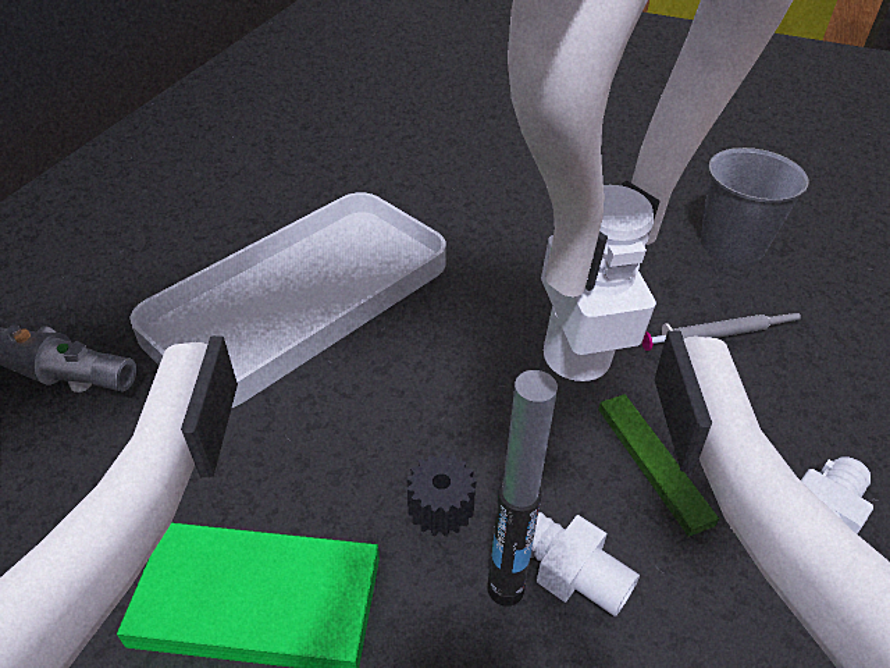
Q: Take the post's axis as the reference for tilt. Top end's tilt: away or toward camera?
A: toward
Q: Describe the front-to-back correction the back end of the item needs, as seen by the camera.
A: Leaning away from the camera
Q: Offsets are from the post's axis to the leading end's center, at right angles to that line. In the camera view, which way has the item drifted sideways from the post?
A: To the right
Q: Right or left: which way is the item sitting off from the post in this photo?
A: right
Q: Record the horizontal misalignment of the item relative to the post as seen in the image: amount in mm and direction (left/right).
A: 10.8 mm right
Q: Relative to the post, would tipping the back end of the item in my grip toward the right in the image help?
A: No
